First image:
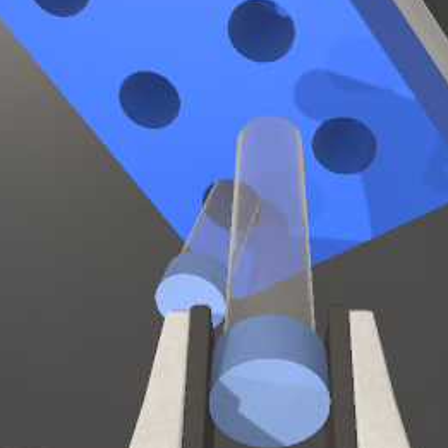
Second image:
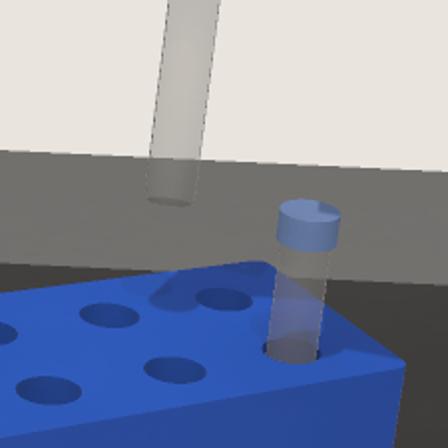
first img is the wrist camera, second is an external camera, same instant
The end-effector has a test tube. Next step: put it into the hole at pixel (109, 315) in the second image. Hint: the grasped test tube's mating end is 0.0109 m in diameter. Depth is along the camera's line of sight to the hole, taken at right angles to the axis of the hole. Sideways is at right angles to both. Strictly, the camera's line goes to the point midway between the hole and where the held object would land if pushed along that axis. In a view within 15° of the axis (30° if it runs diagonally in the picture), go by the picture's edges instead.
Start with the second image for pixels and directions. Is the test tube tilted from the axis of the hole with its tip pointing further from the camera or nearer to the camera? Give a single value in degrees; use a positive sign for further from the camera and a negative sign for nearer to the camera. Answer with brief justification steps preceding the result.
If it were straight, the test tube would be seen about 69° from end-on
It's seen about 80° from end-on
Its tail end leans 80 - 69 = 11° further from the camera, so its tip points nearer to the camera
So: -11
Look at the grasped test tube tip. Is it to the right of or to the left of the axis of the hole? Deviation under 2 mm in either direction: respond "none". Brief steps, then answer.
Tip at (169, 201), hole at (109, 315)
Gap along the axis ≈ 25.6 mm
Pushed straight in, it lands at (157, 309)
Its miss has a component of 46.6 px to the right
Scale that way ≈ 4.65 px/mm
Offset = 46.6 / 4.65 = 10.0 mm
So: right
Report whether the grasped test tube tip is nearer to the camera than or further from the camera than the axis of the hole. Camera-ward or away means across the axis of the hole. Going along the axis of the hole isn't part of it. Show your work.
The second image: tip at (169, 201), hole at (109, 315)
The first image: tip at (269, 141), hole at (261, 31)
Let g be the gap along the axis, d the offset away from the second image's camera, and s the offset to the right in the second image
s ≈ 10.0 mm
In the second image it looks 25.7 mm out along the axis: 0.91 g + 0.41 d = 25.7
In the first image it looks 10.3 mm across the axis (right is positive): 0.85 d + 0.53 s = 10.3
Solving: g = 25.6 mm, d = 5.9 mm
So: further
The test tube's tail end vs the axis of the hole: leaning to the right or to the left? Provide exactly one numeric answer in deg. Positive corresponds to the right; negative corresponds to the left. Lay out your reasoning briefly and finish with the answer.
Tip at (169, 201)
30 mm back along its center line: (186, 65)
If it were straight, that would be at (183, 70)
The difference has a component of 2.2 px to the right
At about 4.75 px/mm, that's 2.2 / 4.75 = 0.5 mm
Its tail end leans asin(0.5 / 30) = 1° that way, so its tip points to the left
So: 1
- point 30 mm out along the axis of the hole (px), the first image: (223, 98)
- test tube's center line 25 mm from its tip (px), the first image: (269, 225)
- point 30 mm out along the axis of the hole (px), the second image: (122, 187)
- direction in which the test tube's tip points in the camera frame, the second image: [-0.15, 0.98, 0.15]
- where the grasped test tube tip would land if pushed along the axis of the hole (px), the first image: (294, 79)
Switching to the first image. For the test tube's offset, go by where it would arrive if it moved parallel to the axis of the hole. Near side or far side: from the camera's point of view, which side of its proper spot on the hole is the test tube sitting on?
Far side
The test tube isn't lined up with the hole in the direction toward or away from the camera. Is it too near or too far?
Too far
